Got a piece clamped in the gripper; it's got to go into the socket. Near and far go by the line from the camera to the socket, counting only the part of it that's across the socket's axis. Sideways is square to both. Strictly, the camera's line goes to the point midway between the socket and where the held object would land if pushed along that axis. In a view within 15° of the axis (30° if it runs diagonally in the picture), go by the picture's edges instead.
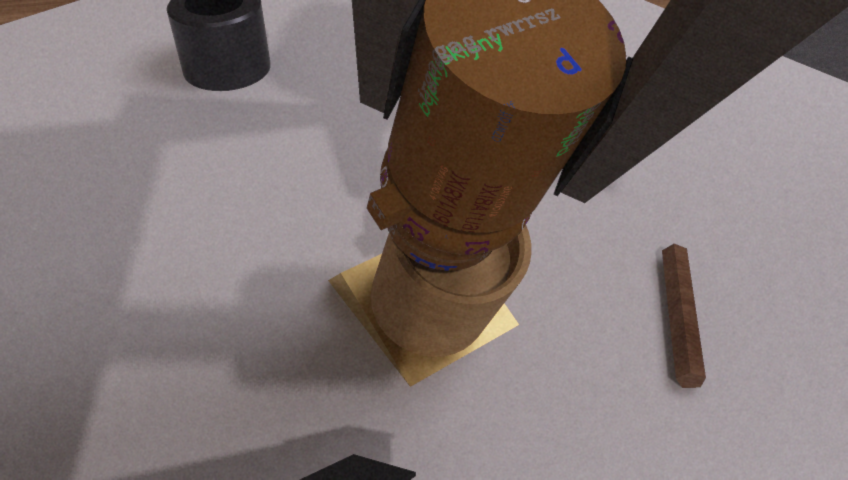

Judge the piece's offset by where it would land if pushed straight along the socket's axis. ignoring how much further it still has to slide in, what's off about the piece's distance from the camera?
it's too far
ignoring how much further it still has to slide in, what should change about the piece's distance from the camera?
make it closer
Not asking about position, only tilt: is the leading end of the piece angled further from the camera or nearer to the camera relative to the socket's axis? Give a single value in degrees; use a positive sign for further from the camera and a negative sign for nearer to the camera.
0
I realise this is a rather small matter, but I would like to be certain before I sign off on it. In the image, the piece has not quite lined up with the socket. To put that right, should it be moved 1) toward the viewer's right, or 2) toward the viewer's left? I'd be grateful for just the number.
1
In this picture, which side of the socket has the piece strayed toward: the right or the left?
It has strayed toward the left.
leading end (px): [442, 219]
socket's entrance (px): [463, 237]
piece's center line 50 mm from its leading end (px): [506, 76]
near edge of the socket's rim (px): [440, 285]
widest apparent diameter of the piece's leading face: 112 px
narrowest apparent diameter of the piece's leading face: 94 px
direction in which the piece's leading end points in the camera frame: [-0.20, 0.48, 0.86]
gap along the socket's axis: 0.9 mm
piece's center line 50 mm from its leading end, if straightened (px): [506, 76]
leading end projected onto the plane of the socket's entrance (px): [441, 221]
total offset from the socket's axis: 6.5 mm
